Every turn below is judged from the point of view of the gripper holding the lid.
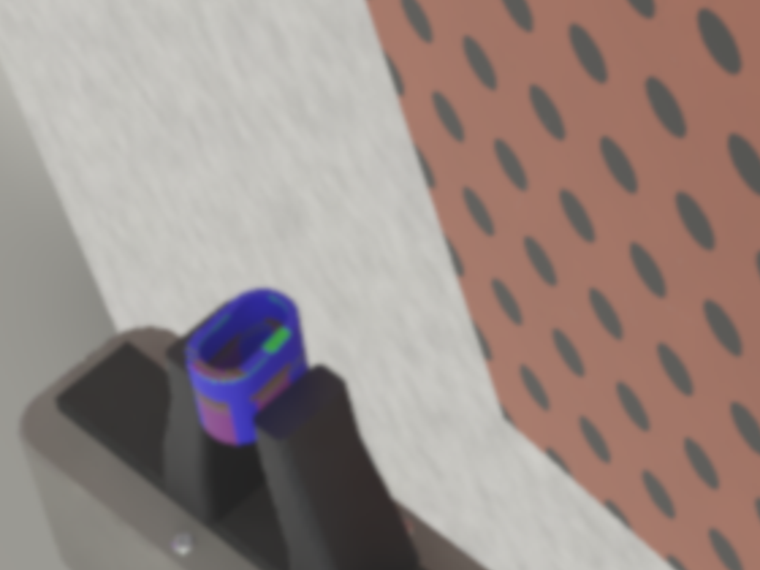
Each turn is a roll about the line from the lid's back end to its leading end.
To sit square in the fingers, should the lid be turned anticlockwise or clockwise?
anticlockwise
